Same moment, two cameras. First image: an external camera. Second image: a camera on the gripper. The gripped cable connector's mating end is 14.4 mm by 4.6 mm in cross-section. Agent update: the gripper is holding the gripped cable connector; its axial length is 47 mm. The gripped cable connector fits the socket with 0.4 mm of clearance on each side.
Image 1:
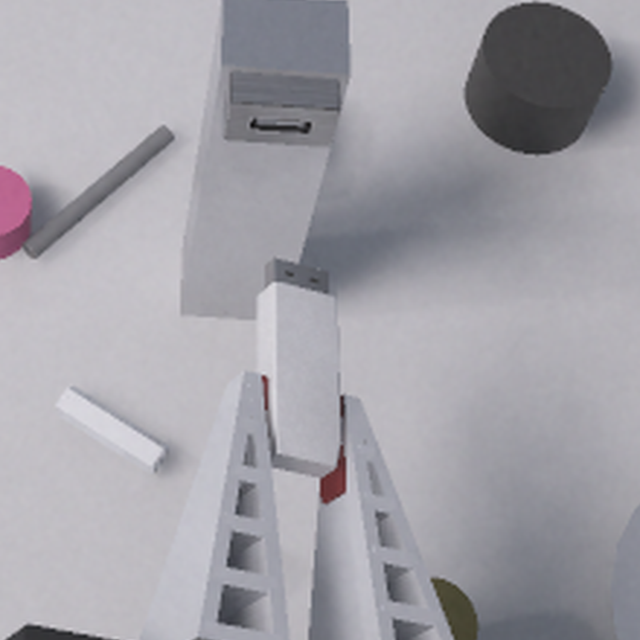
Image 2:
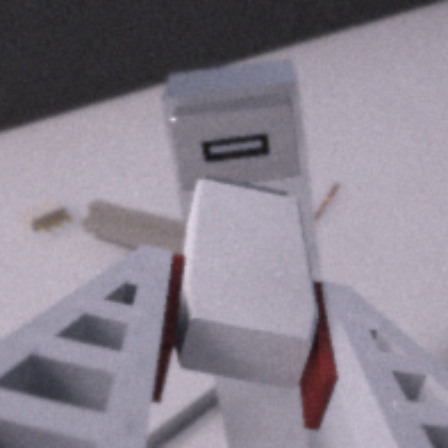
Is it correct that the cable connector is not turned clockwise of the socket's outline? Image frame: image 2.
No
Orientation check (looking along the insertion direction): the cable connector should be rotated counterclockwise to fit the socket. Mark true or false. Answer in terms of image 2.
True
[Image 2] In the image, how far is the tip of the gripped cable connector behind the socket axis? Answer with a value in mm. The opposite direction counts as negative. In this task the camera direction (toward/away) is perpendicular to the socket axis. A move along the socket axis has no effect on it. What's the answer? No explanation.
-7
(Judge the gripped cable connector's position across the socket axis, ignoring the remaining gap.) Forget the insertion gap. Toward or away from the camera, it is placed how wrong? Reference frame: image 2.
Too much toward the camera
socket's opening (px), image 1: (280, 125)
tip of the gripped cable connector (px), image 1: (296, 268)
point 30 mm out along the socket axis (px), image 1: (281, 231)
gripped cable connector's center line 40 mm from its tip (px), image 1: (299, 434)
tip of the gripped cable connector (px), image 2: (243, 194)
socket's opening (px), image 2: (235, 148)
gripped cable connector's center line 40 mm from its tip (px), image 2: (244, 321)
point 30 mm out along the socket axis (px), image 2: (234, 201)
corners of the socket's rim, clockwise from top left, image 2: (200, 141), (267, 132), (270, 154), (204, 163)
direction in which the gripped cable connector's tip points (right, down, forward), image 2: [0.00, -0.25, 0.97]
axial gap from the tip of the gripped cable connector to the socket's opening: 43 mm
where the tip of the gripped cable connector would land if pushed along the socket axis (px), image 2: (242, 117)
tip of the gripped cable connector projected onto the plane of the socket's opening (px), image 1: (294, 111)
